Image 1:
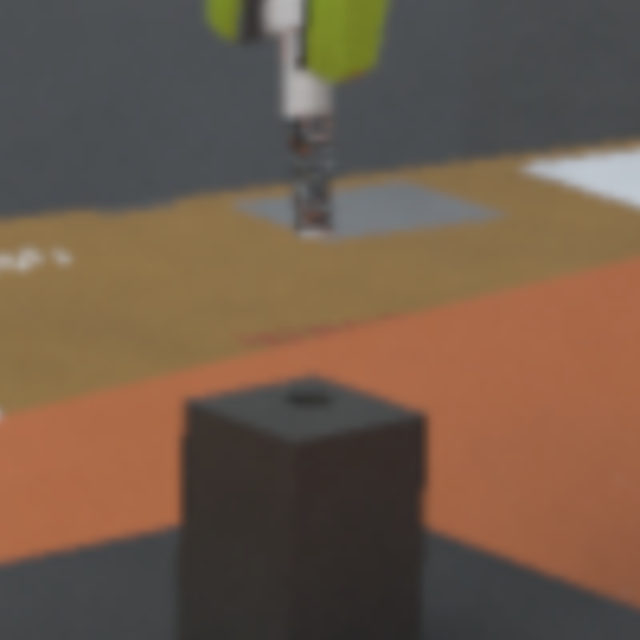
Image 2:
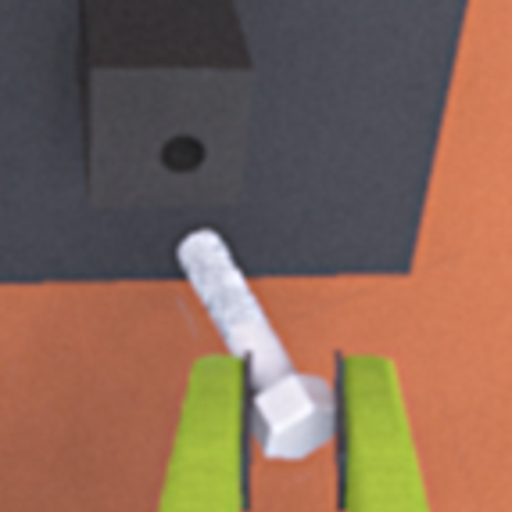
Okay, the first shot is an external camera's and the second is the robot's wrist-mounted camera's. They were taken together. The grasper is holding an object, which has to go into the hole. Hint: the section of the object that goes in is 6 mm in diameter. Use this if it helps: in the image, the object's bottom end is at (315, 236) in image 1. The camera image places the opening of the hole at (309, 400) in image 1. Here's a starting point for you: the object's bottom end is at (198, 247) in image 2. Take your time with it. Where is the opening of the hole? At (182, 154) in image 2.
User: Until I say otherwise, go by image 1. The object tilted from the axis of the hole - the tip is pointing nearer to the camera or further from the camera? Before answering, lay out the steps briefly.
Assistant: If it were straight, the object would be seen about 76° from end-on
It's seen about 94° from end-on
Its rear end leans 94 - 76 = 18° further from the camera, so its tip points nearer to the camera
=> Nearer
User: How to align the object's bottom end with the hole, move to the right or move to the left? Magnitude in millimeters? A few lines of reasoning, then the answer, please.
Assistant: Tip at (315, 236), hole at (309, 400)
Gap along the axis ≈ 22.7 mm
Pushed straight in, it lands at (309, 401)
Its miss has a component of 0.0 px to the right
Scale that way ≈ 7.56 px/mm
Offset = 0.0 / 7.56 = 0.0 mm
=> 0.0 mm
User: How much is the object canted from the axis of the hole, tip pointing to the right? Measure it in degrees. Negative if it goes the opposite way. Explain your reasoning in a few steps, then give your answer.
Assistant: Tip at (315, 236)
20 mm back along its center line: (306, 86)
If it were straight, that would be at (320, 88)
The difference has a component of 14.1 px to the left
At about 7.63 px/mm, that's 14.1 / 7.63 = 1.8 mm
Its rear end leans asin(1.8 / 20) = 5° that way, so its tip points to the right
=> 5
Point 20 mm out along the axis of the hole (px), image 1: (314, 254)
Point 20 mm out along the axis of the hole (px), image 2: (199, 237)
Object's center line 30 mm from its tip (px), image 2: (295, 417)
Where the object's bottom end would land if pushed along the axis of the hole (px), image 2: (180, 152)
